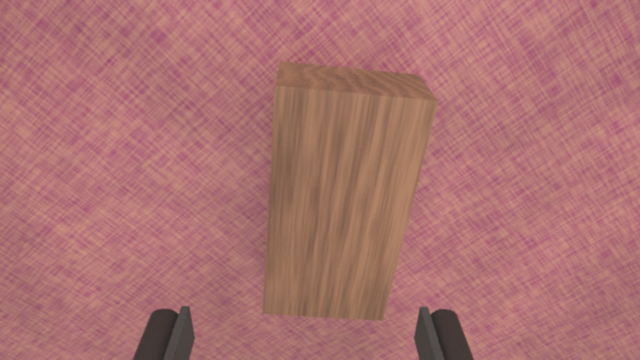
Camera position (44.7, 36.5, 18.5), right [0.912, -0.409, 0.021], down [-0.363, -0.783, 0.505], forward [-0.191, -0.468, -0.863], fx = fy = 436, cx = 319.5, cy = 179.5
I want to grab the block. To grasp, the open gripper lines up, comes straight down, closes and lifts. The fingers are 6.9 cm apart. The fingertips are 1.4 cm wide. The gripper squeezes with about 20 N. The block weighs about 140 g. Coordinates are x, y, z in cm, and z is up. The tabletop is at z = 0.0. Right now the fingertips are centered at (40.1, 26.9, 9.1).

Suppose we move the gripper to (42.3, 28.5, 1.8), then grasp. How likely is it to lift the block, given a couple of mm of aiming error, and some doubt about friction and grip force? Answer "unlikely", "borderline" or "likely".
borderline

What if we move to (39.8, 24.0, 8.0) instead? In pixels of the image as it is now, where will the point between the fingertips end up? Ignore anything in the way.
(333, 350)

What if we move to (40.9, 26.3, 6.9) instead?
(332, 277)

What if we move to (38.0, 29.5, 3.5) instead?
(232, 187)
